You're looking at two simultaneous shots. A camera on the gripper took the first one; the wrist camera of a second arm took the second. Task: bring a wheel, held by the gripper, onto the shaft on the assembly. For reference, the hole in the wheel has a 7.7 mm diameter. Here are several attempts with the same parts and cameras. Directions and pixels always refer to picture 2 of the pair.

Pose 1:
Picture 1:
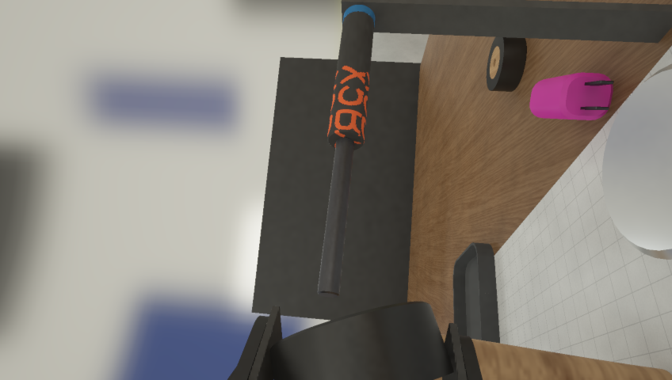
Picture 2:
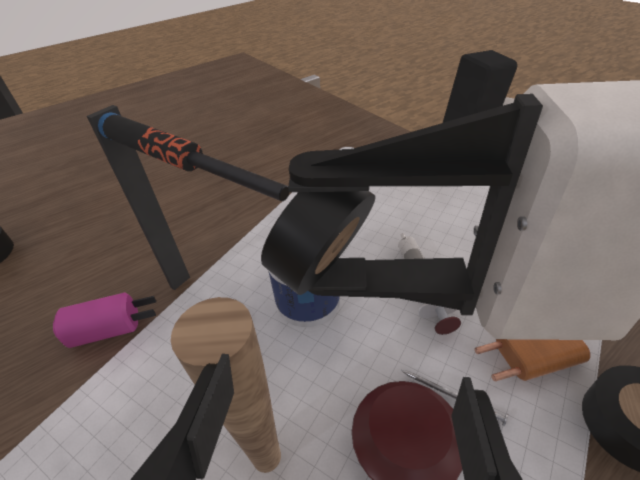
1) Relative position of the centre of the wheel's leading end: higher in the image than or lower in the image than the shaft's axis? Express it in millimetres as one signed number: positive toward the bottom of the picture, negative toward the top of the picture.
6.8
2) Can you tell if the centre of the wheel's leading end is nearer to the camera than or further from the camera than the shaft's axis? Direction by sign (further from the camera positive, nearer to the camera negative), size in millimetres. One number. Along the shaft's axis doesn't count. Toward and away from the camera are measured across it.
4.5
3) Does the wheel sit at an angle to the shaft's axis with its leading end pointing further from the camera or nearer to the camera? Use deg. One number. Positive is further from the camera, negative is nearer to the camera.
-15
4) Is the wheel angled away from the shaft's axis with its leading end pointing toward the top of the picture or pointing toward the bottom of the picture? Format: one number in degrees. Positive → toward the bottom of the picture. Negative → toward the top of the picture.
-15
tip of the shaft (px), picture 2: (285,193)

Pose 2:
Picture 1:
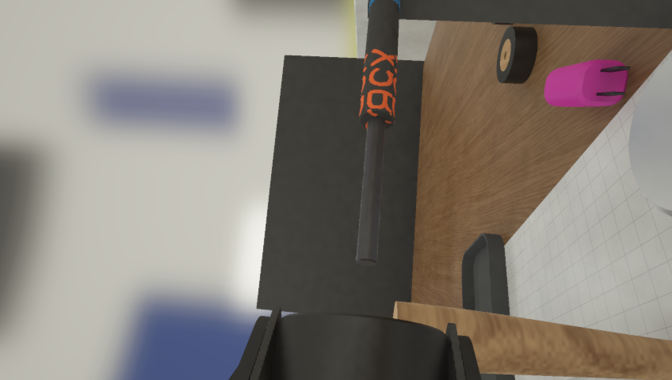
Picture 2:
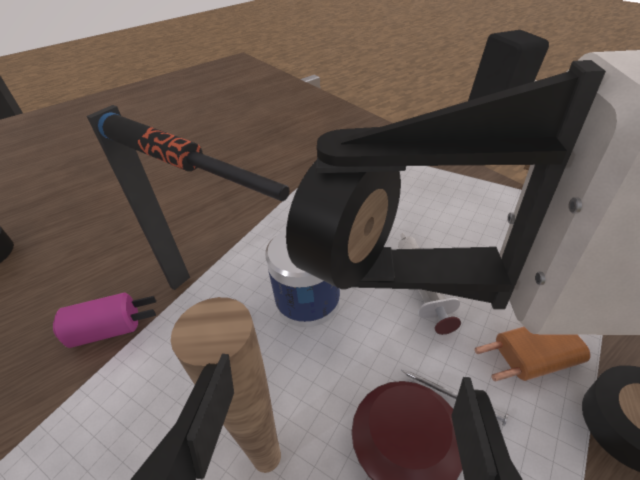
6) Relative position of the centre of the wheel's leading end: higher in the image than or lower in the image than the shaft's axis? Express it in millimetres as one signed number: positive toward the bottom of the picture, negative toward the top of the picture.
0.0
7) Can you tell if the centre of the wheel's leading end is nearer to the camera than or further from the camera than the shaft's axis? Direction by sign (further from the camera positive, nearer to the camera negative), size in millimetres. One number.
0.0
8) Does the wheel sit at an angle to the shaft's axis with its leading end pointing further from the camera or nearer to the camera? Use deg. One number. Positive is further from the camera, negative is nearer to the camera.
0
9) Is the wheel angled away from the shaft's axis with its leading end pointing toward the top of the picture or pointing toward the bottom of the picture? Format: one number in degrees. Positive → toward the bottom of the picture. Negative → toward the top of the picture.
0
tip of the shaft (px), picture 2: (285,193)

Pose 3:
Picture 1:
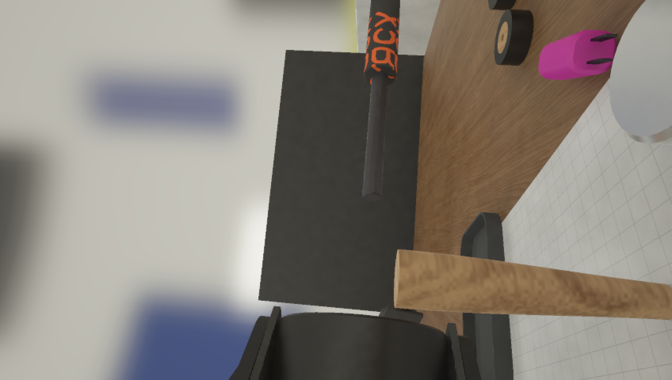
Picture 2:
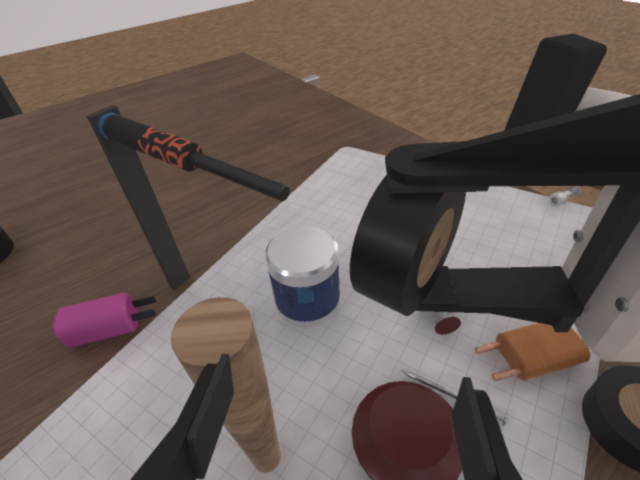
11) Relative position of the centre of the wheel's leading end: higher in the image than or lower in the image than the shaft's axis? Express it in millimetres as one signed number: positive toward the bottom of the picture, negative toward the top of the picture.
-1.4
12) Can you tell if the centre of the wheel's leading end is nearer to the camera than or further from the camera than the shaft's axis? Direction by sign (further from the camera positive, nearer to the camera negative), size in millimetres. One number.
1.1
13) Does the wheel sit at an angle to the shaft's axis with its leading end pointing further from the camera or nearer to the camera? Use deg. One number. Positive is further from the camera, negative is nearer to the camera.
0
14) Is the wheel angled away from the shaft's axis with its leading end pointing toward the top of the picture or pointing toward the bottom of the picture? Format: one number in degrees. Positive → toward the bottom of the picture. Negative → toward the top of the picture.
0
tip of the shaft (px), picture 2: (285,193)

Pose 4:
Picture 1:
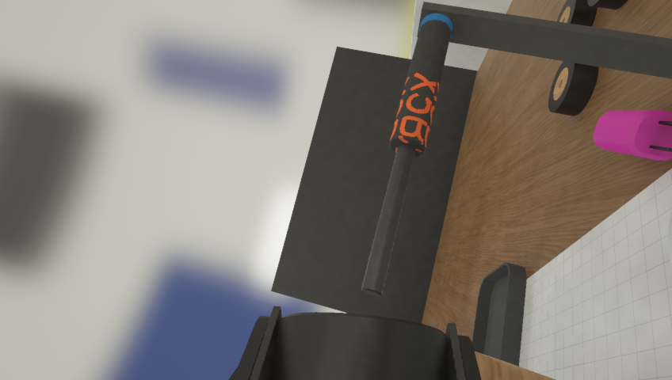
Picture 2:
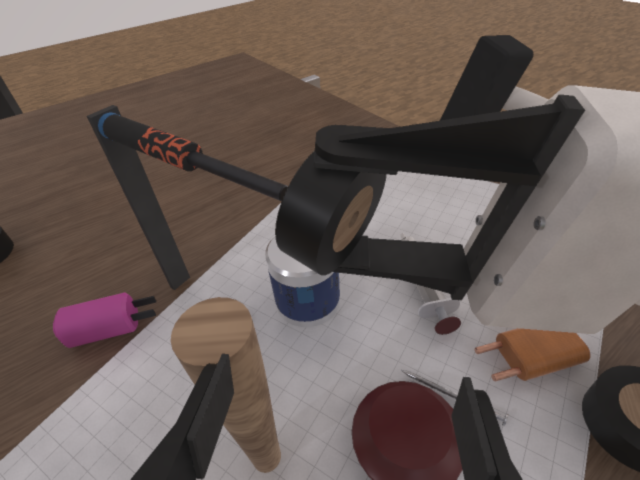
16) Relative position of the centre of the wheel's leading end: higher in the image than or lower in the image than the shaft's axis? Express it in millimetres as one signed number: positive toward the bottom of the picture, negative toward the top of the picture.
-2.7
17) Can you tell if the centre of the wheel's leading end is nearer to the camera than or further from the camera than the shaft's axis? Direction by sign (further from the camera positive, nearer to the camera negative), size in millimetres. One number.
2.6
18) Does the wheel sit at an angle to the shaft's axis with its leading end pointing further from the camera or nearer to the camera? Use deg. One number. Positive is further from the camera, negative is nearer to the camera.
-8
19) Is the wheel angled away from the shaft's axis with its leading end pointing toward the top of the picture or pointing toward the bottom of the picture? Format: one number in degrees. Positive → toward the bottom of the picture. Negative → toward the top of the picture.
-7
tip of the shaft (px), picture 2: (285,193)
